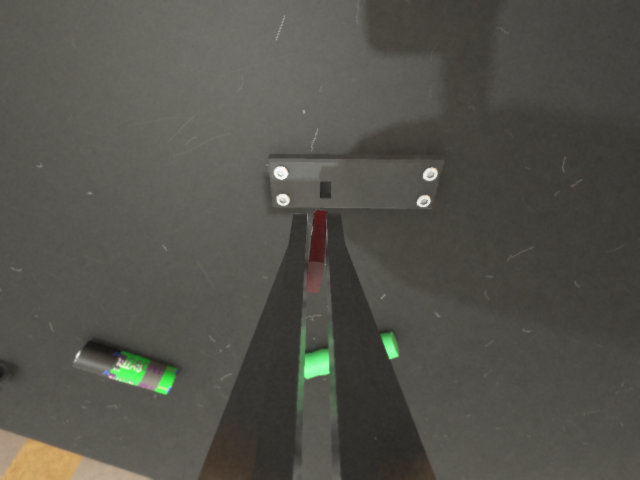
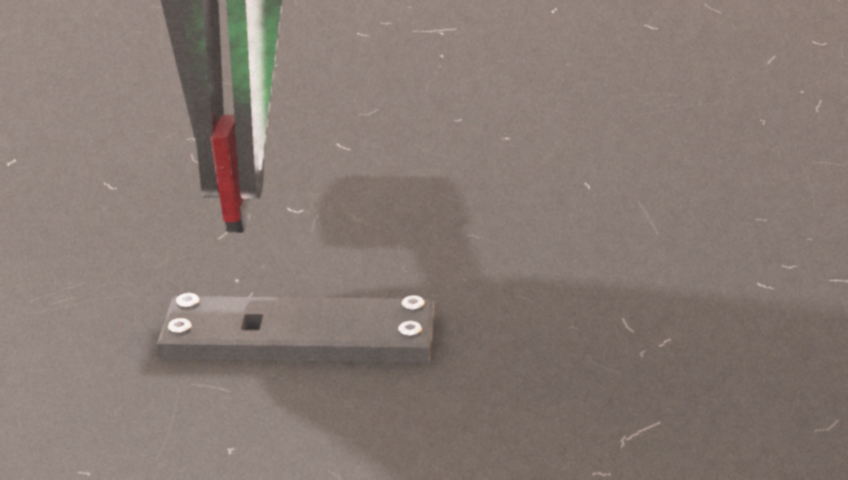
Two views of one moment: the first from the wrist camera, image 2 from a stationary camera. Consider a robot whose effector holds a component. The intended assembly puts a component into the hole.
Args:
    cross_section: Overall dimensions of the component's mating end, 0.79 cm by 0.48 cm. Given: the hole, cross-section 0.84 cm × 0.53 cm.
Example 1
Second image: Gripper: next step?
Tilt the component's rear end 2.8° right, pivoting on its tip. Roll it 6.4° counterclockwise, as seen from its rear end. Shift the component 2 mm right and 5 mm to the near side. Then guide it straight in.

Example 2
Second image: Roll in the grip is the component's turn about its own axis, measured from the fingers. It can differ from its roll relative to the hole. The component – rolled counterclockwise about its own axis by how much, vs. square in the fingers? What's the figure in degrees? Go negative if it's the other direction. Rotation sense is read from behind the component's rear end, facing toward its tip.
-6.3
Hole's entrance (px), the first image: (325, 190)
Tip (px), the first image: (320, 217)
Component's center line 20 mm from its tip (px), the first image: (316, 253)
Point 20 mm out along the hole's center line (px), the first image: (326, 214)
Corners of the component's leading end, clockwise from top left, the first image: (314, 207), (327, 209), (325, 226), (312, 225)
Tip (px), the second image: (238, 225)
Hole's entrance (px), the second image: (252, 322)
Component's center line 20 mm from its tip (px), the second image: (229, 161)
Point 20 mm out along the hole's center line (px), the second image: (246, 260)
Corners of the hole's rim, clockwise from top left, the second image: (244, 313), (263, 314), (259, 330), (240, 330)
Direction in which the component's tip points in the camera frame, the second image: [0.07, 0.85, 0.52]
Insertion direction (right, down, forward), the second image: [0.02, 0.87, 0.50]
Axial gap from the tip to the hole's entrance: 28 mm
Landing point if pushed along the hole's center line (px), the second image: (245, 313)
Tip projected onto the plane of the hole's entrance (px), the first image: (320, 181)
